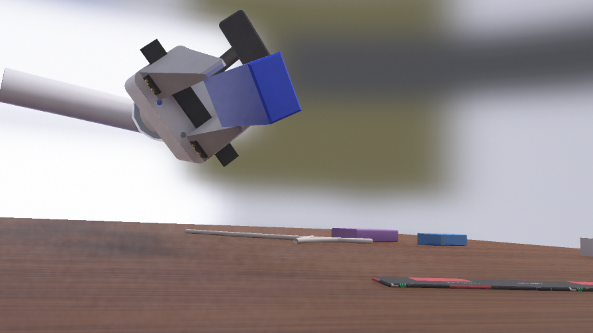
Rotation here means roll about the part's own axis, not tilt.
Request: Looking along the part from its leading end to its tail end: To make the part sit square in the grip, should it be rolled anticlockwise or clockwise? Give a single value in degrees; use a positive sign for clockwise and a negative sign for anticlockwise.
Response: -13.3
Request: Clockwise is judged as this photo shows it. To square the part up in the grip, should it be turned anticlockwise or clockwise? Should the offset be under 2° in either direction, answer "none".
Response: Anticlockwise
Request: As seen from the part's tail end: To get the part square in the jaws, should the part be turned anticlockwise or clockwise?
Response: Clockwise
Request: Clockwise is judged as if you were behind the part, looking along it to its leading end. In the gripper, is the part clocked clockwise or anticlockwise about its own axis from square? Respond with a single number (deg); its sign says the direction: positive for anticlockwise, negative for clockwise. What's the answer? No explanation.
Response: 13.3
